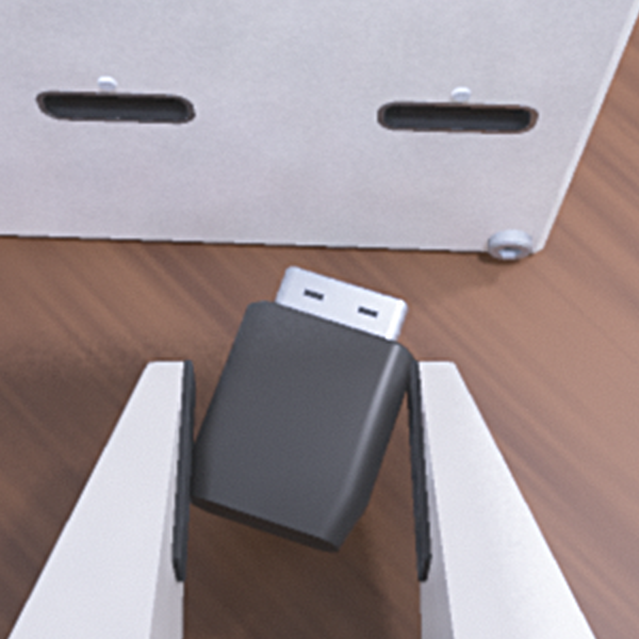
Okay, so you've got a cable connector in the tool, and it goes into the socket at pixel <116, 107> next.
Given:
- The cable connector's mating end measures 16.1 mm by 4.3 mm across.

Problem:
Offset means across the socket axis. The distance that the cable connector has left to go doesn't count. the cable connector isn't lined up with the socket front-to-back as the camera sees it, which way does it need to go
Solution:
forward, toward the camera

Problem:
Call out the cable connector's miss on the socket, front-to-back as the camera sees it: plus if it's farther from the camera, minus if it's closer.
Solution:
+14.4 mm

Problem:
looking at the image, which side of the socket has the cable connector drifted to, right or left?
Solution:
right

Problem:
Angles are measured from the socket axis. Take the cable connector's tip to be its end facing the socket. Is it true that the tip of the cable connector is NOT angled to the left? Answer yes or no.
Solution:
yes
